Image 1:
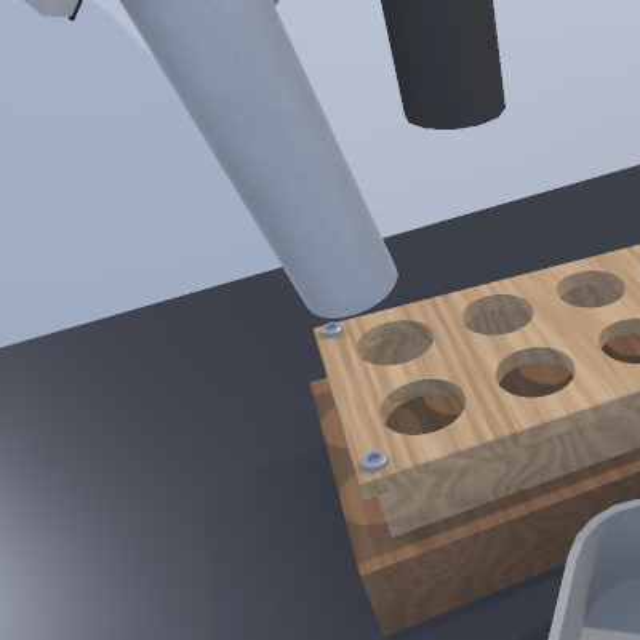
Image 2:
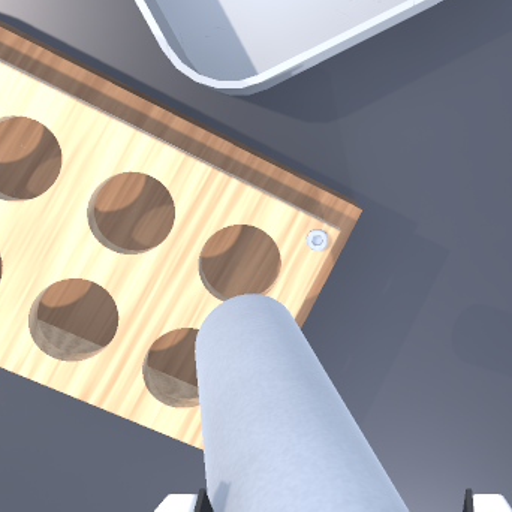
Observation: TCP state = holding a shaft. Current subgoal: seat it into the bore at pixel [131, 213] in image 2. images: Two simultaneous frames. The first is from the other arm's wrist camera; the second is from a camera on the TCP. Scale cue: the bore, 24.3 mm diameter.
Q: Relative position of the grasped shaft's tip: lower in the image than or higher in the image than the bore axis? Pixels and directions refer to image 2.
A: Lower

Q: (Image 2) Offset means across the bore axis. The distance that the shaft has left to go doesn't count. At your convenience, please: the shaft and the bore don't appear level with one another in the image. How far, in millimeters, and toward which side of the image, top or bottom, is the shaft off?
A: Toward the bottom, 26.5 mm
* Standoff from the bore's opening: 39.2 mm
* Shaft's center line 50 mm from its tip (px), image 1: [251, 97]

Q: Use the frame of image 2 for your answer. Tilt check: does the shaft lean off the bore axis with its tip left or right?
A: Left

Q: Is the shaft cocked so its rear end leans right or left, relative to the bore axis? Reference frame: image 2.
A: Right
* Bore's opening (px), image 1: [535, 371]
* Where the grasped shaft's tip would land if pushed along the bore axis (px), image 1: [385, 401]
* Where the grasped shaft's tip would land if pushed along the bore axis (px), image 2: [257, 297]
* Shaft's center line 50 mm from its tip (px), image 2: [284, 454]
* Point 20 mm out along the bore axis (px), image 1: [529, 316]
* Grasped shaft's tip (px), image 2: [247, 343]
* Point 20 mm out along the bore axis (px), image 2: [110, 223]

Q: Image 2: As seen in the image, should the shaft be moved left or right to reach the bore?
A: Left

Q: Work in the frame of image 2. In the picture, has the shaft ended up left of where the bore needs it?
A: No
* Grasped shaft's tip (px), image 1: [351, 285]

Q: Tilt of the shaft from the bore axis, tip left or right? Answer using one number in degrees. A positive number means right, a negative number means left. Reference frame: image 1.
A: 9

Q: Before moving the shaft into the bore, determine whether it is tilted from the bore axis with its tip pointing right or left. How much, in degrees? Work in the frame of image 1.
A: Right, 9°

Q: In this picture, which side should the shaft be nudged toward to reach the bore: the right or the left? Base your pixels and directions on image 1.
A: It should be nudged toward the right.

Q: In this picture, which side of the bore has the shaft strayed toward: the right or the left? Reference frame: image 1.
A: It has strayed toward the left.
